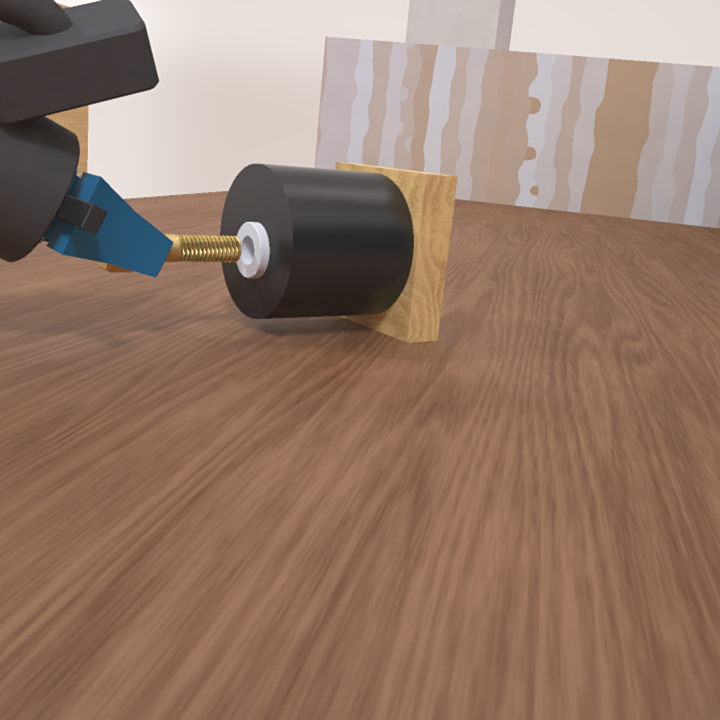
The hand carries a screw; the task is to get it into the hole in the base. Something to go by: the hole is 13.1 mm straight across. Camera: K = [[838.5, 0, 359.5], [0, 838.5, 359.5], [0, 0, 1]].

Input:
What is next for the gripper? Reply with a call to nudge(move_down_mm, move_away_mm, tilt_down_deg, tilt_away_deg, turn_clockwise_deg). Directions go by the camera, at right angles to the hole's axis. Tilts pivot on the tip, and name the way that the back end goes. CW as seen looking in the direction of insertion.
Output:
nudge(0.4, -0.1, 0, 0, 0)
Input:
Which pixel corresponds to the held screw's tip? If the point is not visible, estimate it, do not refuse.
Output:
(236, 249)
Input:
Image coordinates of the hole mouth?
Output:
(247, 250)
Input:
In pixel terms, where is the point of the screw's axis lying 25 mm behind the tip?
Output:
(183, 248)
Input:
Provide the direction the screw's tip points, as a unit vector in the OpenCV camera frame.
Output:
[0.82, -0.06, 0.57]
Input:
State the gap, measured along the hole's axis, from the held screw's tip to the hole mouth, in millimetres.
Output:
6 mm
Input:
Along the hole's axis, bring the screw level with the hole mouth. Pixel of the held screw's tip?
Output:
(247, 249)
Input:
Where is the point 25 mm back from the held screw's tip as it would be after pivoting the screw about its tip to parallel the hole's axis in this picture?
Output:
(183, 248)
